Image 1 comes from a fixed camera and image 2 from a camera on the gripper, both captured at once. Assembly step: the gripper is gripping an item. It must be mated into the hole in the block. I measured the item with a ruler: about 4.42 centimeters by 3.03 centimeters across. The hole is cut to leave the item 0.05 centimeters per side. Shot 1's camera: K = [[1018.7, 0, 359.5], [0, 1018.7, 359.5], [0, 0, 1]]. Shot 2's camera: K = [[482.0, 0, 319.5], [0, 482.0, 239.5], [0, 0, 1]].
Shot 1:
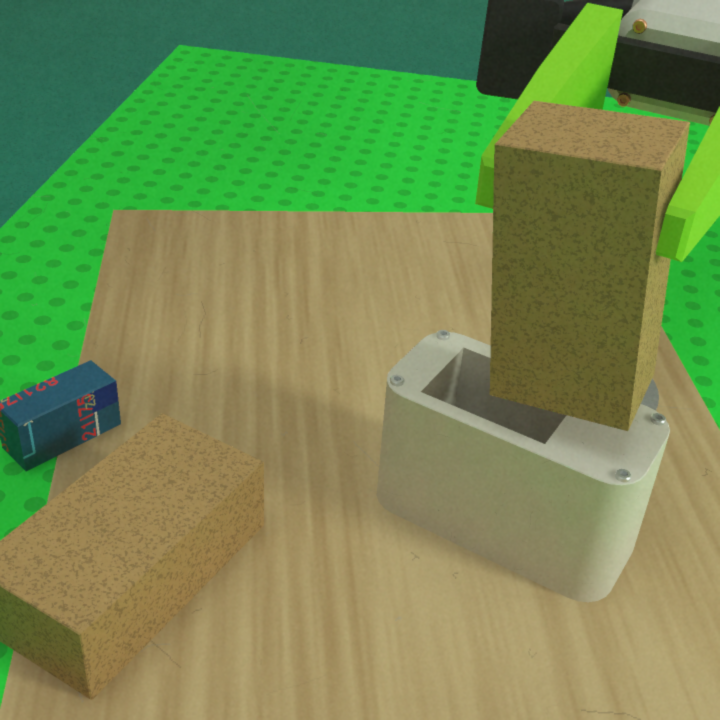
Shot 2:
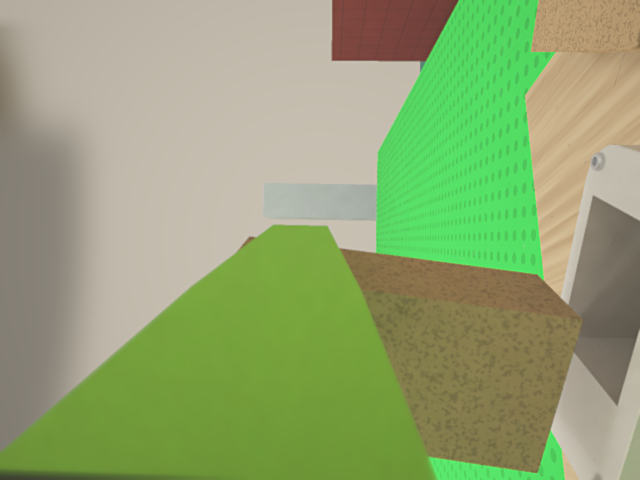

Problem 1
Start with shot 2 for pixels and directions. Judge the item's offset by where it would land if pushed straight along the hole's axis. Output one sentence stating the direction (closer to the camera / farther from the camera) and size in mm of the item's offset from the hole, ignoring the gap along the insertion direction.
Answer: The item is 11.3 mm farther from the camera.
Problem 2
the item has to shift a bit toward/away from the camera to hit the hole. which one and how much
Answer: toward, 11.3 mm
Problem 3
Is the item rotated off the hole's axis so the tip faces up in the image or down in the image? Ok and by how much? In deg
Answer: 7° down
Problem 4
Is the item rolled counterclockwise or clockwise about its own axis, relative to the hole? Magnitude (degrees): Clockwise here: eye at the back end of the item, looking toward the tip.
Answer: 5° counterclockwise
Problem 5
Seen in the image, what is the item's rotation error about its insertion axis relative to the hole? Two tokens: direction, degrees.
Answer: anticlockwise 5
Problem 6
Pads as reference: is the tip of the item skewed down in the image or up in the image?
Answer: down
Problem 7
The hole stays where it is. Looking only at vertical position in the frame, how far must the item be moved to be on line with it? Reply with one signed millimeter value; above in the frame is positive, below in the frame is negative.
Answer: +19.5 mm
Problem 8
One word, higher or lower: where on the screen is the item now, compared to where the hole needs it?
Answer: lower
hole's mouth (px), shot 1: (501, 393)
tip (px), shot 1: (572, 385)
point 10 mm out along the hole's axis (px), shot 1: (506, 369)
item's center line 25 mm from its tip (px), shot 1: (577, 320)
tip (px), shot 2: (538, 367)
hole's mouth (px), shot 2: (604, 295)
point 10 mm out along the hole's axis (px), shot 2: (565, 294)
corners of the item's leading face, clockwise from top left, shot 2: (538, 274), (584, 319), (538, 473), (505, 402)
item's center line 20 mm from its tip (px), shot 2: (465, 357)
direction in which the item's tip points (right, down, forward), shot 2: [0.99, 0.13, -0.05]
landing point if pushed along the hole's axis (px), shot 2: (587, 369)
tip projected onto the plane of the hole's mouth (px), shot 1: (565, 417)
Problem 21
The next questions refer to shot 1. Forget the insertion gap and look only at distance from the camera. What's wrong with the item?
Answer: Too close to the camera.
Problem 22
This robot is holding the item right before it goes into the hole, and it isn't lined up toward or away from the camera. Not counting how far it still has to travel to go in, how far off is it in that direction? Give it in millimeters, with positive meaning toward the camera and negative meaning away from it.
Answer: +6.1 mm
